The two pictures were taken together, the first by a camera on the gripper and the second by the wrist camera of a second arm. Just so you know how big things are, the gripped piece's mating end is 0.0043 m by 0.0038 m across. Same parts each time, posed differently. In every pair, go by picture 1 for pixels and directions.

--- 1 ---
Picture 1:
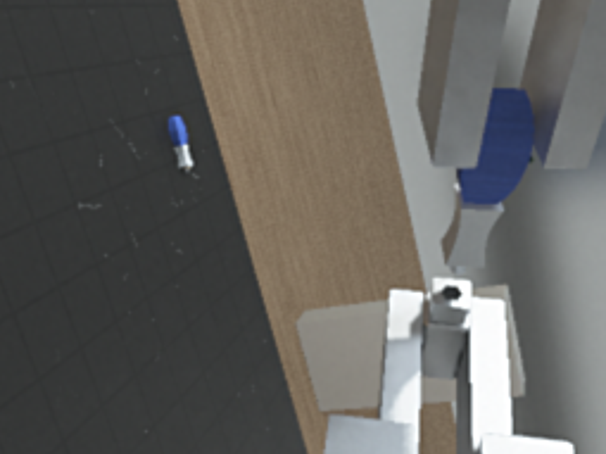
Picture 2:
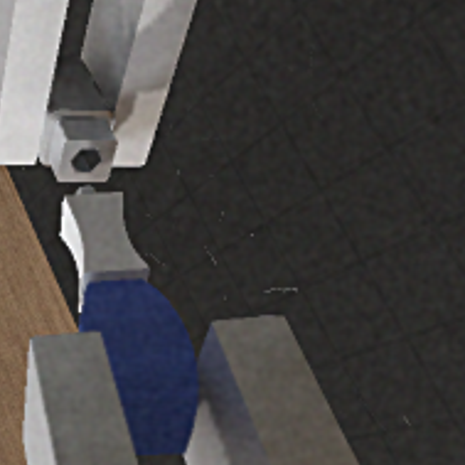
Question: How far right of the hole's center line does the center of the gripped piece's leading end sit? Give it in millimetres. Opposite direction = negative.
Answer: 0.0

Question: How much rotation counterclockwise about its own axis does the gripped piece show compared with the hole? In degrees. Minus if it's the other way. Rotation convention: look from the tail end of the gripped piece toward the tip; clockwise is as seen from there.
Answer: 8

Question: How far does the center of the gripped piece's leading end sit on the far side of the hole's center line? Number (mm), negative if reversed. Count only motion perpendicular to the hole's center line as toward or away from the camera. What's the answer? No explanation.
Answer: 3.5

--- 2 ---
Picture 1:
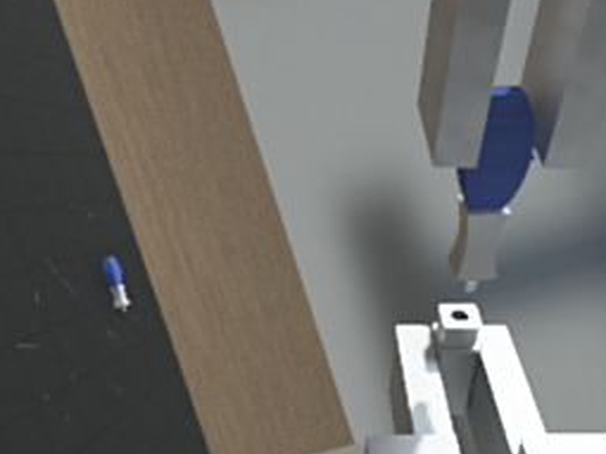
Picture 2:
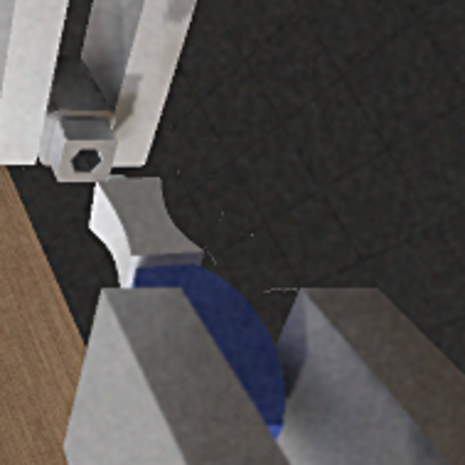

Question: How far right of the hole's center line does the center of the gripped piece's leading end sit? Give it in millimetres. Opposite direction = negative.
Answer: 0.5

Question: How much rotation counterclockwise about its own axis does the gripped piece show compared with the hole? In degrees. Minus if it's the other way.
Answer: 5

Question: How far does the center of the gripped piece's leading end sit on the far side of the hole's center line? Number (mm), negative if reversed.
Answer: -3.4
